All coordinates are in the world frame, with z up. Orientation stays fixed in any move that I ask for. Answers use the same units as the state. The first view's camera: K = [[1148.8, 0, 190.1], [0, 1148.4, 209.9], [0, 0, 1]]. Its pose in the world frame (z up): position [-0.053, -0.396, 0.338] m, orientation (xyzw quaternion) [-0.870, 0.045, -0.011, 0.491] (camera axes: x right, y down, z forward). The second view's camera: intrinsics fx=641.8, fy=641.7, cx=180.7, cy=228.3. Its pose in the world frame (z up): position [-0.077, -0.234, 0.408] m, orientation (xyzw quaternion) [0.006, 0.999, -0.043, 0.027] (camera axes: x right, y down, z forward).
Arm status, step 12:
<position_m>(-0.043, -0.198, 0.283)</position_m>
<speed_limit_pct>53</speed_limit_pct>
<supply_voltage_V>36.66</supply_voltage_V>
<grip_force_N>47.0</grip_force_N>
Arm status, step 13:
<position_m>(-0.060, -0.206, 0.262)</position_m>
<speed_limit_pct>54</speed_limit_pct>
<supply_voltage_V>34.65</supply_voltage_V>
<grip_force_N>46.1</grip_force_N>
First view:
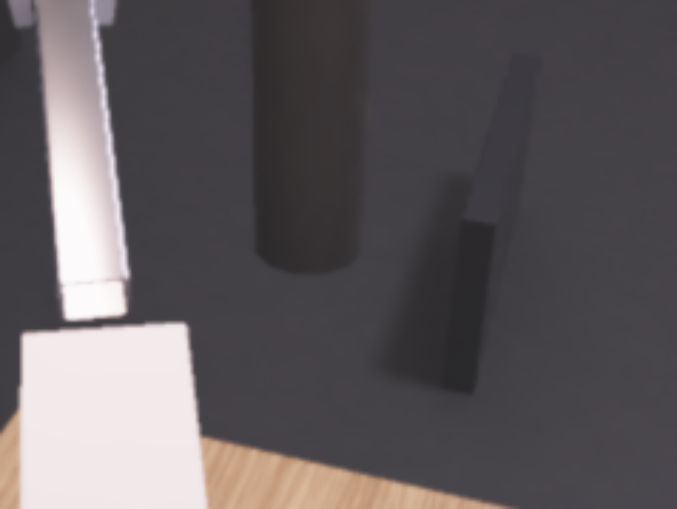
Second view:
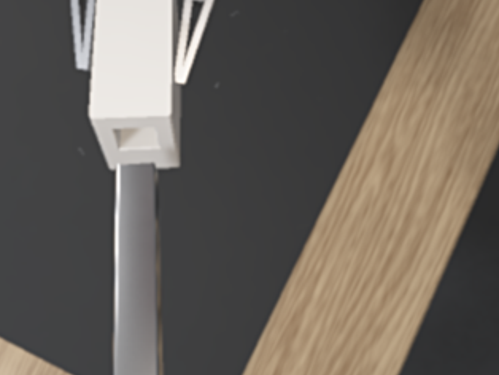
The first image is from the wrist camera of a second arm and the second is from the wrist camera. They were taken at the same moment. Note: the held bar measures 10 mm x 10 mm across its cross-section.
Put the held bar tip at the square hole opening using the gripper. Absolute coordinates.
(-0.059, -0.217, 0.256)
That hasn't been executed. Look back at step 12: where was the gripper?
(-0.043, -0.198, 0.283)
